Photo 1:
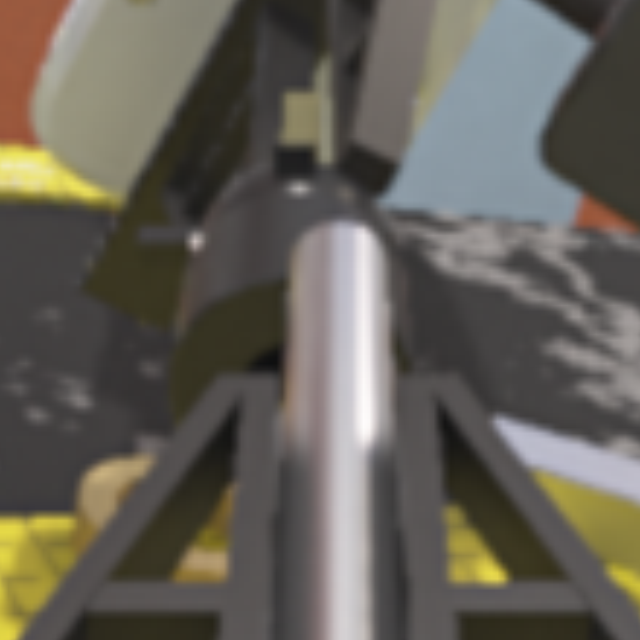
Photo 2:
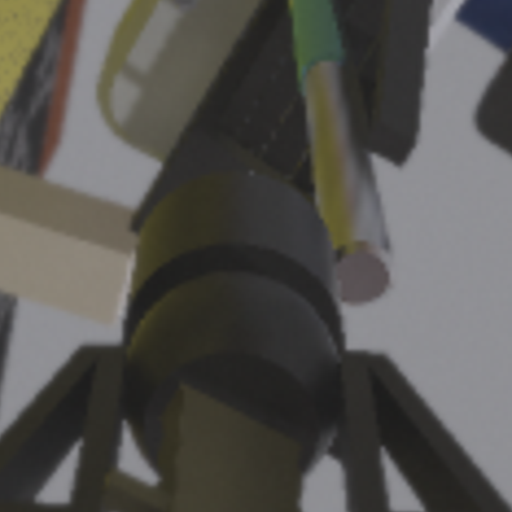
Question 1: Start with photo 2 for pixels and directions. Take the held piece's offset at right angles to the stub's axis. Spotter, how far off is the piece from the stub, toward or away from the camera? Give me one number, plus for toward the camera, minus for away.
+3.7 mm

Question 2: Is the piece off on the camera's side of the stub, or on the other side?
the camera's side

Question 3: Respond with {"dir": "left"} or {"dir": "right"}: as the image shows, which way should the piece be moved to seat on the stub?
{"dir": "right"}
